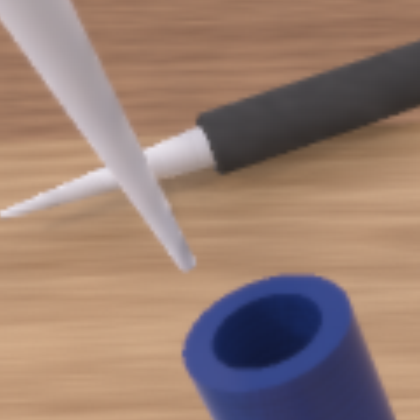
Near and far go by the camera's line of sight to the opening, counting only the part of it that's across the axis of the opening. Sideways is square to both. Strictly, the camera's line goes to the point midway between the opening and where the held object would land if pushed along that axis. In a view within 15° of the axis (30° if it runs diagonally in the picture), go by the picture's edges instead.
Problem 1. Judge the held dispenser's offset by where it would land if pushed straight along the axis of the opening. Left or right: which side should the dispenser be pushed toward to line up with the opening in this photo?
right
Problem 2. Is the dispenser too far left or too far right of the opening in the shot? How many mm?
Left, 4.8 mm
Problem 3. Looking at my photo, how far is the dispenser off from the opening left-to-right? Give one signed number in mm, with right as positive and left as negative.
-4.8 mm
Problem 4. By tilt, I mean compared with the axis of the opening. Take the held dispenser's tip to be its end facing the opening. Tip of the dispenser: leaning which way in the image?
Right
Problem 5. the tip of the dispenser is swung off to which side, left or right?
right
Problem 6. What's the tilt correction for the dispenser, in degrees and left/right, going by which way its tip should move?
5° left
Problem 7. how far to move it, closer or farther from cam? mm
closer, 9.7 mm
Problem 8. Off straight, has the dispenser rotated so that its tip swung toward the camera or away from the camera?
Toward the camera
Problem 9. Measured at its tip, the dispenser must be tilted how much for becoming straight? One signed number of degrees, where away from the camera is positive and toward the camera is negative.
+2°
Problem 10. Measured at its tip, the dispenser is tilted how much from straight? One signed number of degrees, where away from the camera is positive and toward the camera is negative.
-2°
